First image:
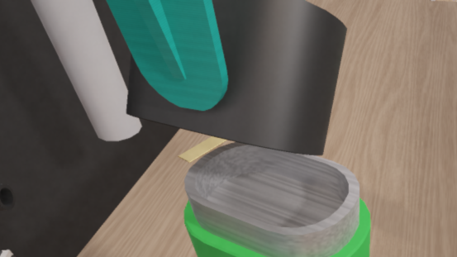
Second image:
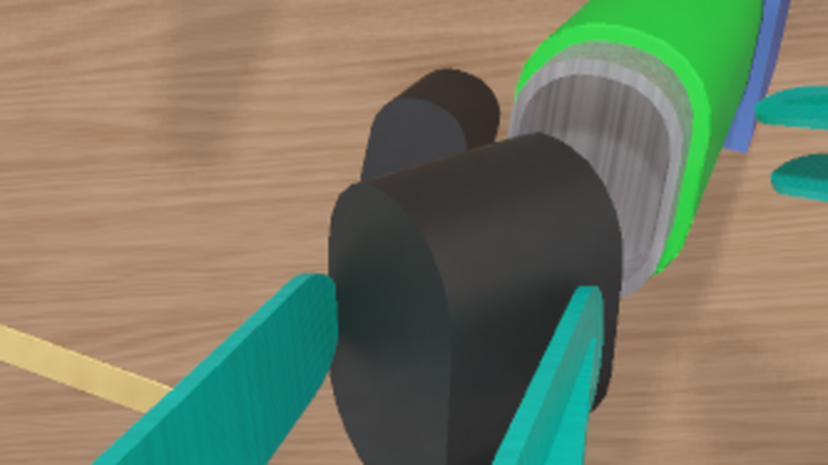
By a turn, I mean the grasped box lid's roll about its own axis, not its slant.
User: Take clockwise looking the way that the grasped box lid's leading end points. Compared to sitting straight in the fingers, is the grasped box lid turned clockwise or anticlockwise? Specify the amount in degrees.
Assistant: 8° clockwise
